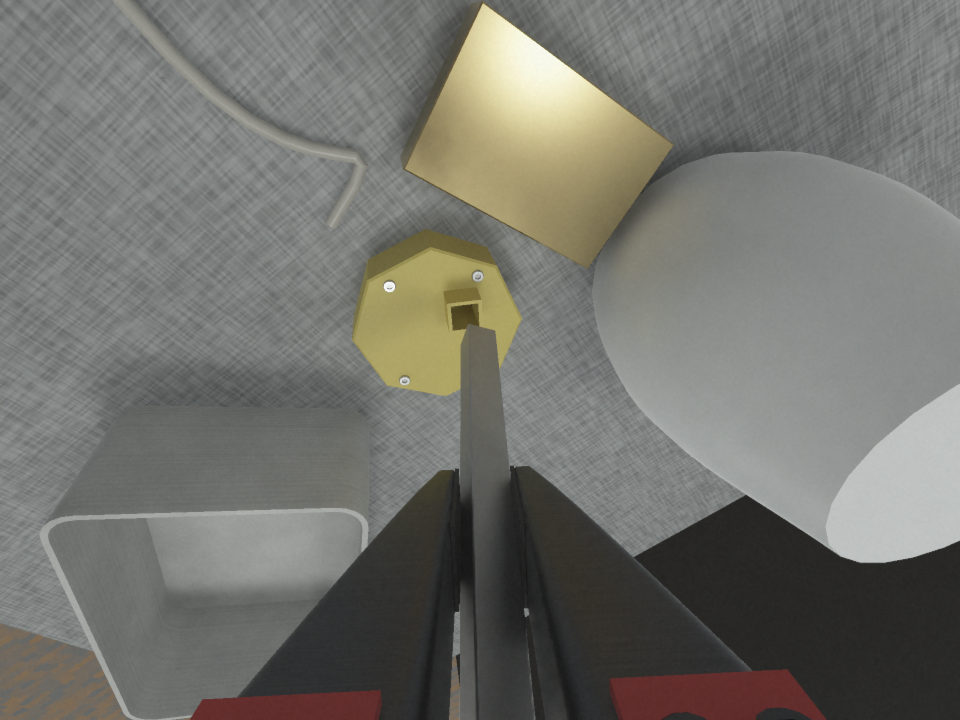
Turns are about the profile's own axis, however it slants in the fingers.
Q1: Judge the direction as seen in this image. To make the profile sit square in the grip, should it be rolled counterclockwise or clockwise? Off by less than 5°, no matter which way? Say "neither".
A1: counterclockwise
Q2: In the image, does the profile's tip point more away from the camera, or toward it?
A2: away
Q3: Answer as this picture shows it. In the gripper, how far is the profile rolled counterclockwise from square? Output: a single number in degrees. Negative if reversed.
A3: -20
